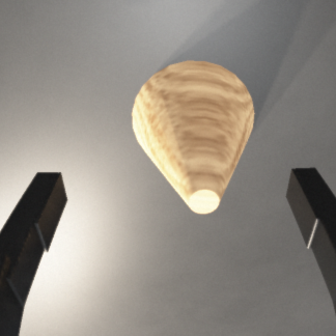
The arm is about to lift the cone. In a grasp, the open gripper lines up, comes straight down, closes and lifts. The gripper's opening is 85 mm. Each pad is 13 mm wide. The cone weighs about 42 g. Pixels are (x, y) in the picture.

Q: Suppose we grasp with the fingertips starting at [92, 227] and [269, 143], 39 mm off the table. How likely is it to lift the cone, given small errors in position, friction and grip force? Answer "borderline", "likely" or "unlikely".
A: borderline
